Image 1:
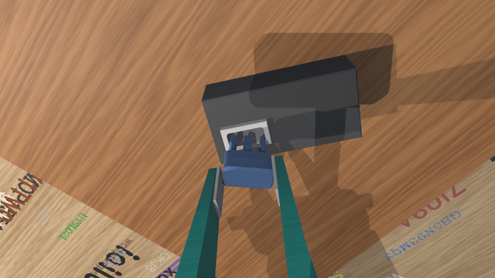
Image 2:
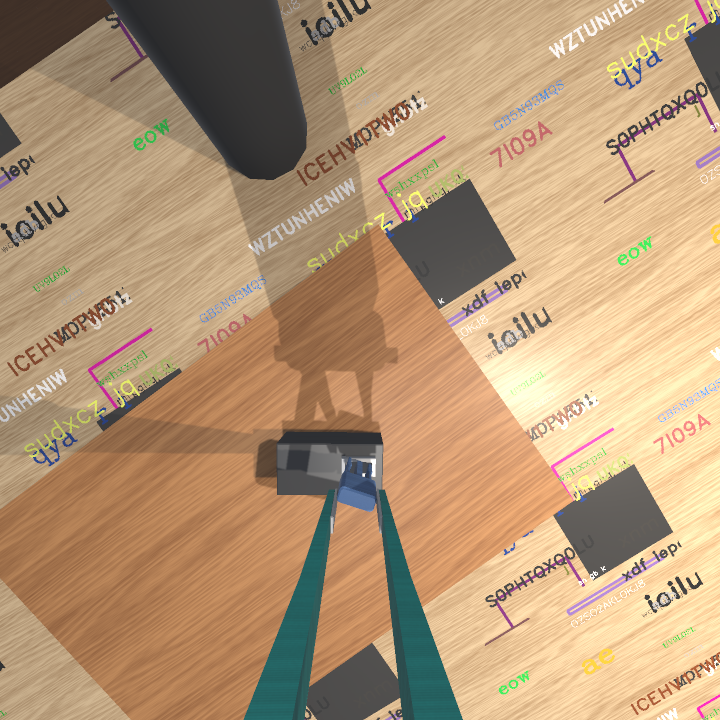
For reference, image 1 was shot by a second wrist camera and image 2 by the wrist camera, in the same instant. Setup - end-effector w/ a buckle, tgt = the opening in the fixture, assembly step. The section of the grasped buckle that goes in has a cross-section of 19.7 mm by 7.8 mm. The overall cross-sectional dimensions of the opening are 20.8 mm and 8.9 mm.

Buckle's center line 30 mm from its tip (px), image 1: (248, 169)

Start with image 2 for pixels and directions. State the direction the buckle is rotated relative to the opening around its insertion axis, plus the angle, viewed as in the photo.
clockwise, 18°
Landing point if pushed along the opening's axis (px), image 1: (247, 141)
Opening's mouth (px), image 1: (246, 137)
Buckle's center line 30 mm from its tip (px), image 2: (357, 490)

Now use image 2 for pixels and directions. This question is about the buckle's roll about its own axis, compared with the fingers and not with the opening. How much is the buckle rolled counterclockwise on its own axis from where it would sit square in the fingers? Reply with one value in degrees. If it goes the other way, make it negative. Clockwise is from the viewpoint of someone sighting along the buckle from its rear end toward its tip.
-18
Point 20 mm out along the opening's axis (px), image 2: (358, 482)

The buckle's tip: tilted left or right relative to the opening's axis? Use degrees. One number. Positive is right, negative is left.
1

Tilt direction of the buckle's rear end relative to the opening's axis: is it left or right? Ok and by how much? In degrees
Left, 1 deg
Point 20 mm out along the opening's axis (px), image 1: (246, 156)
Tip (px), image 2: (358, 465)
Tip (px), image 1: (247, 141)
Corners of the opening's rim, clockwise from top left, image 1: (225, 134), (263, 126), (266, 140), (229, 147)

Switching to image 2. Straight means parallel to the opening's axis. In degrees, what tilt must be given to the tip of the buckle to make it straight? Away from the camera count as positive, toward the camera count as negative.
+3°
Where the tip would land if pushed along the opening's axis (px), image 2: (358, 464)

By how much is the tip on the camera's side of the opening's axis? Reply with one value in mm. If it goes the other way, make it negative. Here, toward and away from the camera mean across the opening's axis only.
2.4
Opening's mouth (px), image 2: (358, 467)
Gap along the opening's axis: 0.6 mm
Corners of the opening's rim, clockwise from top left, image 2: (345, 462), (372, 462), (372, 473), (344, 473)

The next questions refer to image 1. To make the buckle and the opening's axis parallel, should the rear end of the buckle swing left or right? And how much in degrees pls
Left, 1 deg

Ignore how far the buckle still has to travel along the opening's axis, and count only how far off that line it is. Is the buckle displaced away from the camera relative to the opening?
Yes
